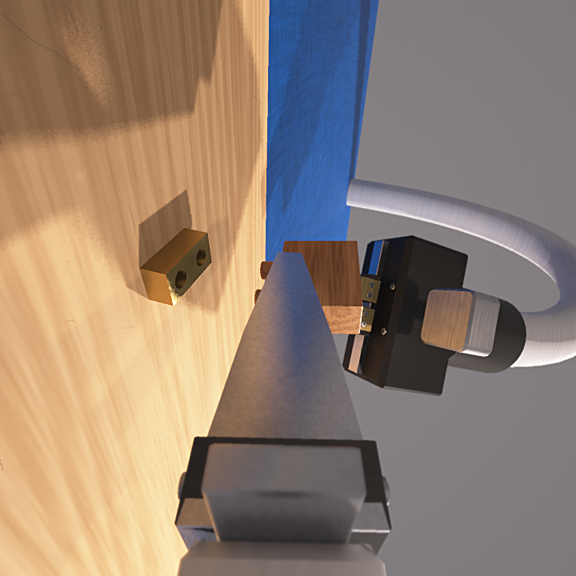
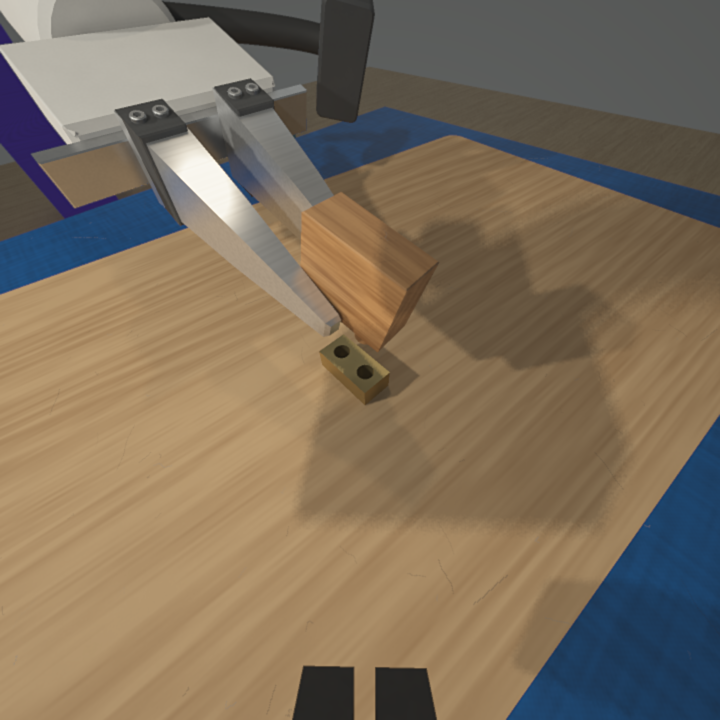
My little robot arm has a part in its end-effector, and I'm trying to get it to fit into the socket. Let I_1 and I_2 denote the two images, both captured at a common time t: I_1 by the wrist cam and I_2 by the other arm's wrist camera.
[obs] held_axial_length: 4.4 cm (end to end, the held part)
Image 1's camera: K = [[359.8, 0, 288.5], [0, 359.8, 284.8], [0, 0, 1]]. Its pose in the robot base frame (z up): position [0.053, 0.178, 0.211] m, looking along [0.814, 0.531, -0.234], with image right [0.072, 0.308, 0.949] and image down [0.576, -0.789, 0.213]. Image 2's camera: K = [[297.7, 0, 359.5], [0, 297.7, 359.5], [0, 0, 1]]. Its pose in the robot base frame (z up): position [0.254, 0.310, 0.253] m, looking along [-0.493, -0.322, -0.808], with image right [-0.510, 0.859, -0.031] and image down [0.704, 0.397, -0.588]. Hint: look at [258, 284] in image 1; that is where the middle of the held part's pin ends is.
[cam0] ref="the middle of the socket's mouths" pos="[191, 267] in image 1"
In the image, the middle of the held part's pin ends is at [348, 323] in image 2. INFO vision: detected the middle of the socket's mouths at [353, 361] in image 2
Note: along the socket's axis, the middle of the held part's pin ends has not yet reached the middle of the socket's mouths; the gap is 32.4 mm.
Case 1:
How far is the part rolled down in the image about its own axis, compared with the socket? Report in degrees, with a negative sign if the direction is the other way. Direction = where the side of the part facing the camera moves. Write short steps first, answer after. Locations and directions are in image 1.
Across its tip, its midline runs from [254, 306] to [262, 264]
Matched to the socket, that would run from [254, 303] to [263, 267]
So it's rolled about 7° down in the image
=> 7

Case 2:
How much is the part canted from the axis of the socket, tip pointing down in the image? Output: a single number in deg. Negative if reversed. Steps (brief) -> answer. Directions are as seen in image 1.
Tip at [258, 284]
30 mm back along its center line: [326, 284]
If it were straight, that would be at [323, 299]
The difference has a component of 14.6 px up in the image
At about 2.31 px/mm, that's 14.6 / 2.31 = 6.3 mm
Its back end leans asin(6.3 / 30) = 12° that way, so its tip points down in the image
=> 12

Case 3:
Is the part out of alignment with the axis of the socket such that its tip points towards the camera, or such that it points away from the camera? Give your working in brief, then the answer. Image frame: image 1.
If it were straight, the part would be seen about 72° from end-on
It's seen about 79° from end-on
Its back end leans 79 - 72 = 7° away from the camera, so its tip points towards the camera
=> towards

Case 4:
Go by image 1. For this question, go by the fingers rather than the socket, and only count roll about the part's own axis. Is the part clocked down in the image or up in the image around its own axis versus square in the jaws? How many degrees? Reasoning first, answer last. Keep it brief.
Across its tip, its midline runs from [254, 306] to [262, 264]
Square in the fingers, that would run from [254, 303] to [263, 266]
So it's rolled about 7° down in the image
=> down, 7°
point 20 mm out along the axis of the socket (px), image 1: [231, 276]
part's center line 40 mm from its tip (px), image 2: [368, 247]
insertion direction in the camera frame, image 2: [0.03, 0.59, 0.81]
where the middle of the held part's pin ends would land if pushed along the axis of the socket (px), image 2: [352, 366]
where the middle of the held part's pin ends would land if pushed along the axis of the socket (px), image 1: [194, 269]
